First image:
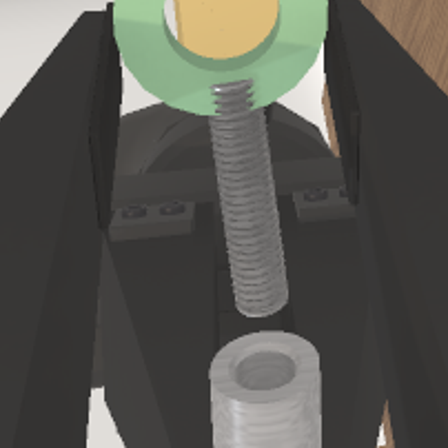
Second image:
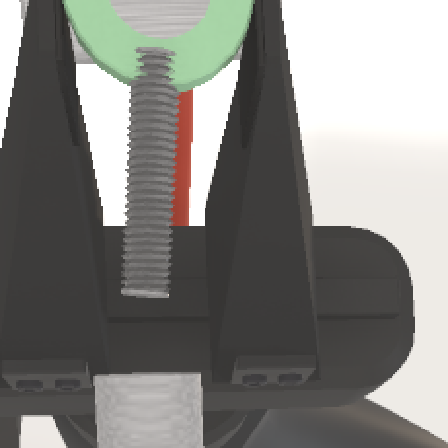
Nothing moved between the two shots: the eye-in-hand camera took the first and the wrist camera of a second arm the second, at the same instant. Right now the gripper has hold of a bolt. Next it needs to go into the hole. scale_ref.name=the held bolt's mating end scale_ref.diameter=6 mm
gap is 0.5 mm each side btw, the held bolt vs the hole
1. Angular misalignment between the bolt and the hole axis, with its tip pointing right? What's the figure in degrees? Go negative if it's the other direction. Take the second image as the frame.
-5.0
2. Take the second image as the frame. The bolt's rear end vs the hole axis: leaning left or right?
Right
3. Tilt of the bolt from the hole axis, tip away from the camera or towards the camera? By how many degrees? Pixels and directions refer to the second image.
Towards, 0.3°
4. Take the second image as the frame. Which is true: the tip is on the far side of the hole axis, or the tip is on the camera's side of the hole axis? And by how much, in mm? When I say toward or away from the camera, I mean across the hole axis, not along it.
Far side, 1 mm
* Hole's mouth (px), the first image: [265, 365]
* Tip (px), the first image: [262, 301]
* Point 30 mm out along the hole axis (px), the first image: [255, 120]
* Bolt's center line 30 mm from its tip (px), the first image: [227, 47]
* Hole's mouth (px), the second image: [148, 374]
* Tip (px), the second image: [145, 296]
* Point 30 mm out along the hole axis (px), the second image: [136, 106]
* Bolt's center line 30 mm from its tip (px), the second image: [157, 26]
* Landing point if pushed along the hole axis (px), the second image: [148, 374]
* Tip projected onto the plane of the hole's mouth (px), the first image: [265, 373]
